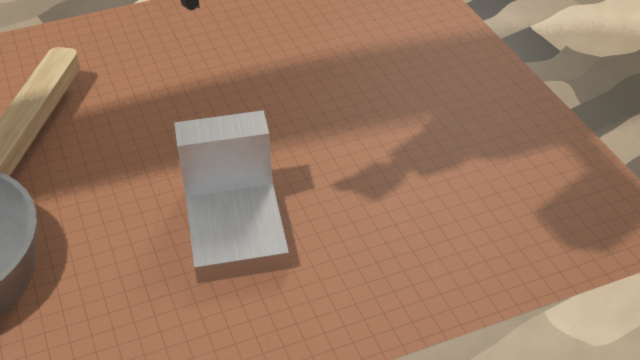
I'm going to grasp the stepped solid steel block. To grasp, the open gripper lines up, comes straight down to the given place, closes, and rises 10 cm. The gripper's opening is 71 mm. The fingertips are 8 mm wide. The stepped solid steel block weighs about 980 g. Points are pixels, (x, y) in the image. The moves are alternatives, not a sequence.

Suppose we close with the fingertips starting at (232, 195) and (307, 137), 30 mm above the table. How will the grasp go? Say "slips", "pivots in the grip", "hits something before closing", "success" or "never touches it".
slips

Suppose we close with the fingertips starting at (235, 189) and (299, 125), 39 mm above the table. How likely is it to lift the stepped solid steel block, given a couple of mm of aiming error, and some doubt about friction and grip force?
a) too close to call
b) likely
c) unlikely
c

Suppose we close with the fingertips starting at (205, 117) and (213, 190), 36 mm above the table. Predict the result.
It's held firmly, and lifts cleanly.

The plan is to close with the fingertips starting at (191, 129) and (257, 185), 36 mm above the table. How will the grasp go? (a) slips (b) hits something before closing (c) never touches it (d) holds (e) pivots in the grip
e

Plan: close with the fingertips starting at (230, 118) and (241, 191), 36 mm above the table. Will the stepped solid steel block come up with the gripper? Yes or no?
Yes

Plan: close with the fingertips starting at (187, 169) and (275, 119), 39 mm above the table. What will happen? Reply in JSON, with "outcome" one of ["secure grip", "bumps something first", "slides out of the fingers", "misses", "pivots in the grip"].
{"outcome": "bumps something first"}
